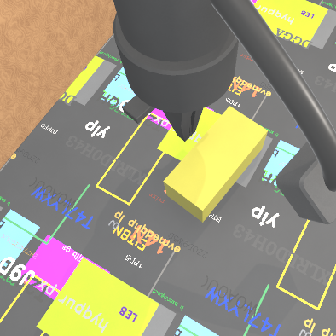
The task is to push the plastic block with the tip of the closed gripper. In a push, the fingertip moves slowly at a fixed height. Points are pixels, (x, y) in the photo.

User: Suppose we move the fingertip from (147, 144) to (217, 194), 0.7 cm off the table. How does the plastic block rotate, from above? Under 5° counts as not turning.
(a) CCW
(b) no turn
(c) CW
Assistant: a
